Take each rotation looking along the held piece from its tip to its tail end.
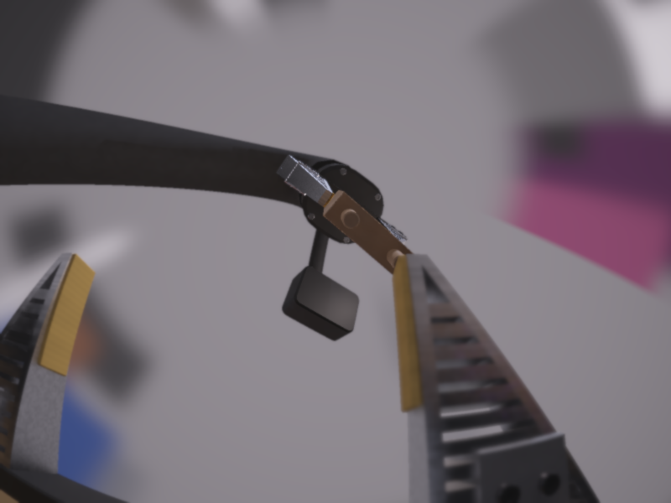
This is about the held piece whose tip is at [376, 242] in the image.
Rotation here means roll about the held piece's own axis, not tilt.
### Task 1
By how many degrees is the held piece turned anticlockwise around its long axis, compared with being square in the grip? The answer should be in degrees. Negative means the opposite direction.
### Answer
-5.5
